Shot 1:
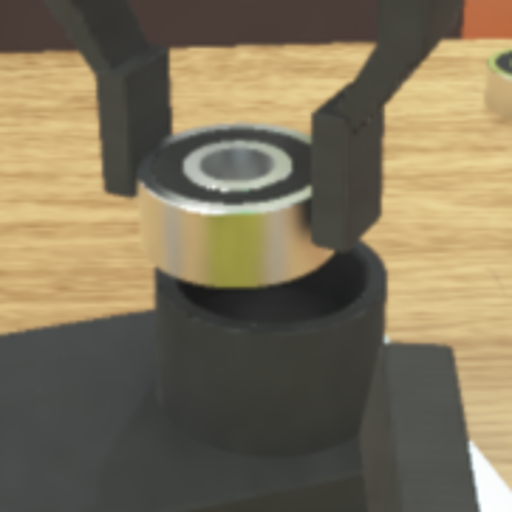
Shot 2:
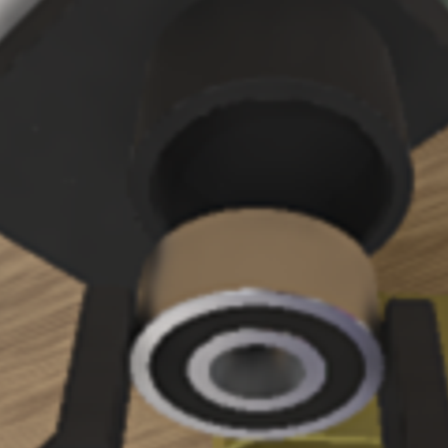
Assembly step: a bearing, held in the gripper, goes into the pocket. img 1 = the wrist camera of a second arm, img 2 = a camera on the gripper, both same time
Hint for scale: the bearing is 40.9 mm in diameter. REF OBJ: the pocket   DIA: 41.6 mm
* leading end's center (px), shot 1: [239, 235]
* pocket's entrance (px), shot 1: [270, 270]
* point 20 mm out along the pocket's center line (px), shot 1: [271, 187]
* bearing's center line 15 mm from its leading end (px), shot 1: [237, 171]
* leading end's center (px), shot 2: [258, 291]
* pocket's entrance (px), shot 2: [271, 194]
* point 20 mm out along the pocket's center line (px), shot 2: [273, 280]
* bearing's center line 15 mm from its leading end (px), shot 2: [257, 364]
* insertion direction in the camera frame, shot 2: [-0.01, -0.65, 0.76]
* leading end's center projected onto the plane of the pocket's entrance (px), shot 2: [258, 236]
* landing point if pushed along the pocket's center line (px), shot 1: [238, 289]
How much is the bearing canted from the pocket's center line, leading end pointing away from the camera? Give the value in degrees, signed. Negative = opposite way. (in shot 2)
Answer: -1
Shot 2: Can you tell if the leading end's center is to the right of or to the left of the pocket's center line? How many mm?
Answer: left, 2.5 mm
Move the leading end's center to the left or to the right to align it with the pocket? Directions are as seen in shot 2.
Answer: right
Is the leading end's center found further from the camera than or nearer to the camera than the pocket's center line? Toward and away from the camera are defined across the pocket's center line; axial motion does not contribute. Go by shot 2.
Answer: further
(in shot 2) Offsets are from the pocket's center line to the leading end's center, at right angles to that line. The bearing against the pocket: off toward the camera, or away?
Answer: away
